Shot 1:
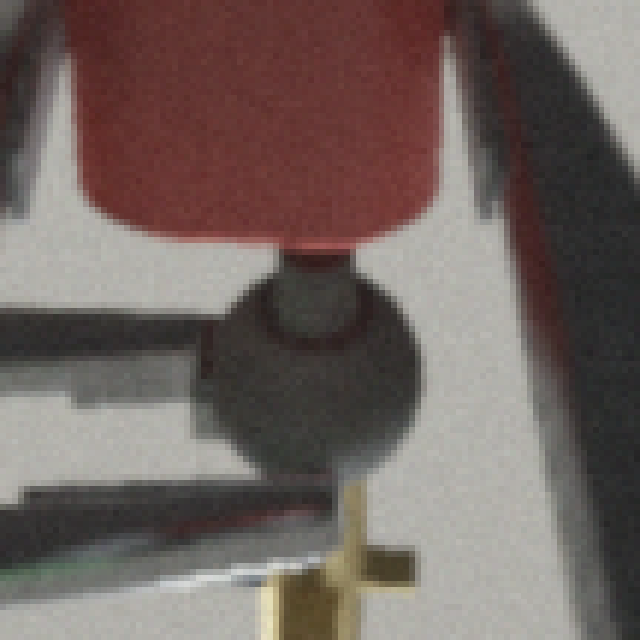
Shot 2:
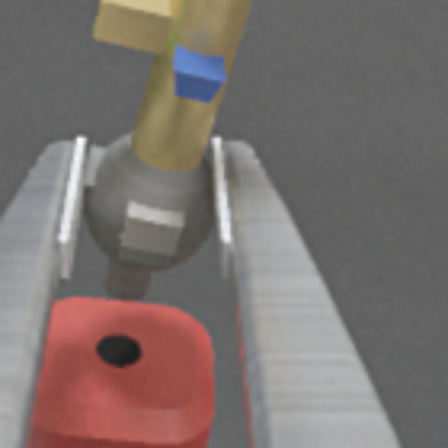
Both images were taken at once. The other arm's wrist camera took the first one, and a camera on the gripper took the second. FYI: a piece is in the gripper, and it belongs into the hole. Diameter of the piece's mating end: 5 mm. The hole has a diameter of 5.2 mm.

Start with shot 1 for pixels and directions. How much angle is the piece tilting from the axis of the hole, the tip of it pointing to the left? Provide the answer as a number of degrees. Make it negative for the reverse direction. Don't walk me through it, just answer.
0
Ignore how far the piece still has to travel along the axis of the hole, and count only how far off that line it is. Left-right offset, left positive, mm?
-2.9 mm
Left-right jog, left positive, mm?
2.9 mm
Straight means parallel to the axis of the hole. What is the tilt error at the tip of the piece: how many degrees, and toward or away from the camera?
7° toward the camera
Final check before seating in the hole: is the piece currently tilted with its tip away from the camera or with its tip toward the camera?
It is tilted with its tip 7° toward the camera.
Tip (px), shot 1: [316, 244]
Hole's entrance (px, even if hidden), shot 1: [267, 155]
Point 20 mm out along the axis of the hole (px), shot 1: [272, 400]
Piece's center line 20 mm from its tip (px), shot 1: [314, 448]
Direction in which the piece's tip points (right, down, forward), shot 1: [0.00, -0.80, -0.59]
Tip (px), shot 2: [124, 287]
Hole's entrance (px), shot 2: [119, 350]
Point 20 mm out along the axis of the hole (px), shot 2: [139, 206]
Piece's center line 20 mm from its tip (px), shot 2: [168, 142]
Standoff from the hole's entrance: 6.6 mm
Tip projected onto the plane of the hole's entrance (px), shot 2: [118, 332]
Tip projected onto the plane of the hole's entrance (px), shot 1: [315, 158]
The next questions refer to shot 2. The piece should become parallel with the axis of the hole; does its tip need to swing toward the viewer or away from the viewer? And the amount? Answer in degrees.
1° toward
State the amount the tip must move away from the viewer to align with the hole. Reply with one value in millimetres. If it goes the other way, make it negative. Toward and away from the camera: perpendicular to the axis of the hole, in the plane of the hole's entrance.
-2.9
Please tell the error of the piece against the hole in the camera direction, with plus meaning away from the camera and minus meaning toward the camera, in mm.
+2.9 mm
